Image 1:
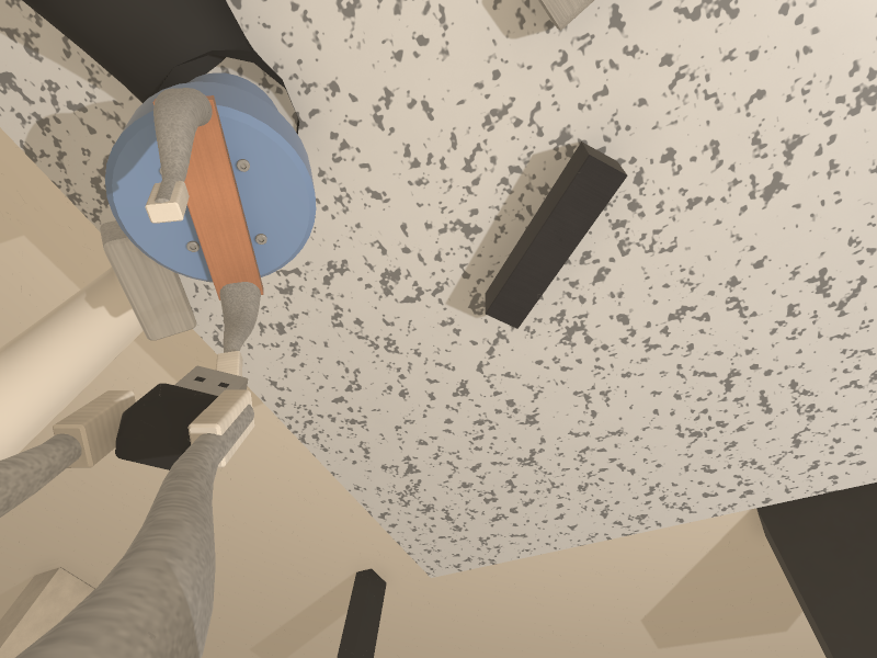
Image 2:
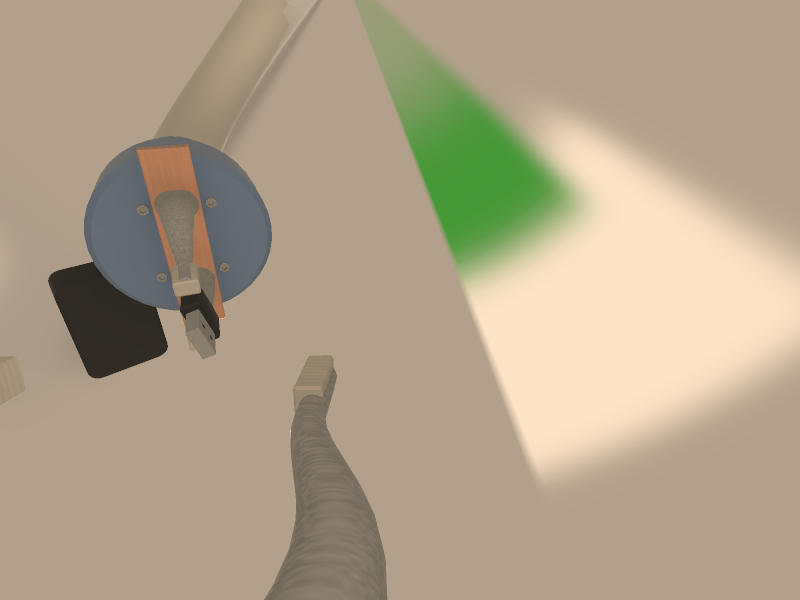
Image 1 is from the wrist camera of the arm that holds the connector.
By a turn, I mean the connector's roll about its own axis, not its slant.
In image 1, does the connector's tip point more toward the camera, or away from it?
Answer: Away

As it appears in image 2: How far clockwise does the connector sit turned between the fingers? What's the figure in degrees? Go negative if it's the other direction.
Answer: -15

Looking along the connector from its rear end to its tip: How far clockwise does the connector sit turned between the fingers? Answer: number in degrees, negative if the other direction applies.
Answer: +15

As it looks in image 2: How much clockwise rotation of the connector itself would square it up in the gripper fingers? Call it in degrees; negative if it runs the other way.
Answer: +15

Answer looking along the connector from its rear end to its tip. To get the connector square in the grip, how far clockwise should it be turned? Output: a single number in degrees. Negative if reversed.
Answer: -15
